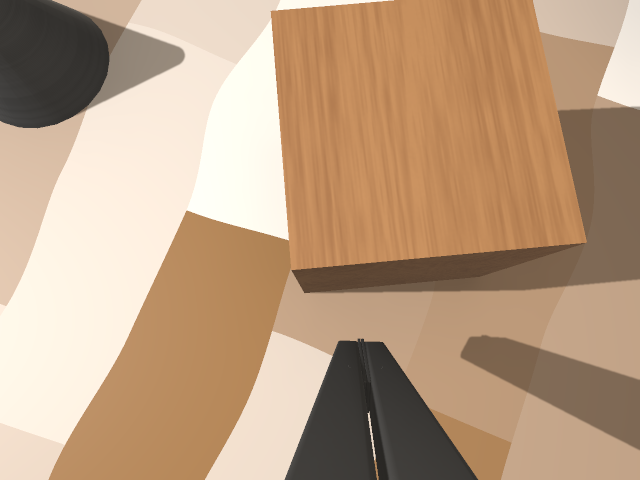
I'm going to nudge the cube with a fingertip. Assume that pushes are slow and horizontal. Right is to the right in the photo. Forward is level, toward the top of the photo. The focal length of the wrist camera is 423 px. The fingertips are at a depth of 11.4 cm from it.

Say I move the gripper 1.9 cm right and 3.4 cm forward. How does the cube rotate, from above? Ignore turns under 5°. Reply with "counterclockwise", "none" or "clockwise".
counterclockwise
